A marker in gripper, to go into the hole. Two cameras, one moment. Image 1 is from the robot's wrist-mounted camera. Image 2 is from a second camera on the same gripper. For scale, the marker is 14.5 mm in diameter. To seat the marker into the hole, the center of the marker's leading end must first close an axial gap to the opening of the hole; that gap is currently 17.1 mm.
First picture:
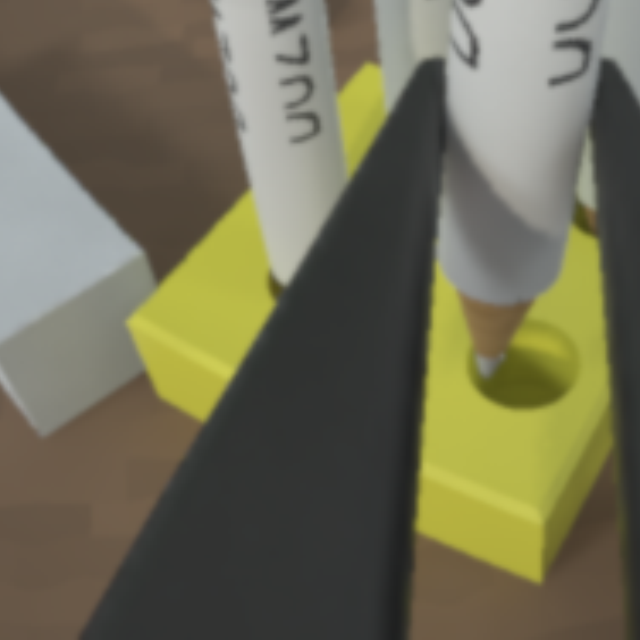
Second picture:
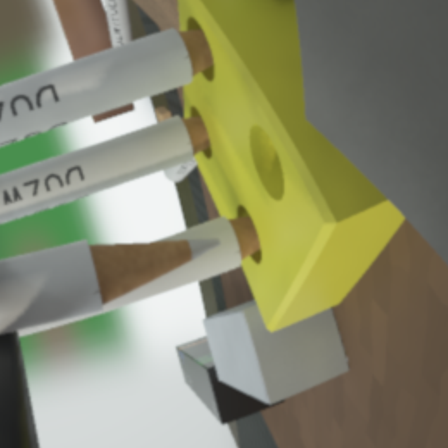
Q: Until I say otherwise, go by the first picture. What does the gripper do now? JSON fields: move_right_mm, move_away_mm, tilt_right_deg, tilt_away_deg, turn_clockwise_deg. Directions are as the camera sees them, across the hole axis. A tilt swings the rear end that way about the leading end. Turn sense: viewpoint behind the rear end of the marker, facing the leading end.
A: {"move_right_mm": 5.2, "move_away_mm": 12.4, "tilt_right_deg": -5, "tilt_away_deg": 0, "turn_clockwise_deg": 0}
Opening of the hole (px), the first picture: (523, 363)
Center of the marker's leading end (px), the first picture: (486, 371)
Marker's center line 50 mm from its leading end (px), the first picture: (518, 105)
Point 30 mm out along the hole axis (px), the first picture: (524, 241)
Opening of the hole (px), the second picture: (266, 162)
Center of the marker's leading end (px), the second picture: (219, 241)
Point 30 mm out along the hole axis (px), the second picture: (138, 208)
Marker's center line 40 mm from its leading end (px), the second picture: (23, 291)
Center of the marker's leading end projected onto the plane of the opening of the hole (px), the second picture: (293, 212)
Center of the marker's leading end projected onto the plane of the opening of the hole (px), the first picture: (489, 432)
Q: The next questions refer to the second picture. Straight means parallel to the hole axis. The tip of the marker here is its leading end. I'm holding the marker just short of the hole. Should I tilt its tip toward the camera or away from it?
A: Toward the camera.
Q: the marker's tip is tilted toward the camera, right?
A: no
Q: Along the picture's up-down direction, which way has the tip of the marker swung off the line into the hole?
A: Downward
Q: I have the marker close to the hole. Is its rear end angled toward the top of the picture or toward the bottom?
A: Top
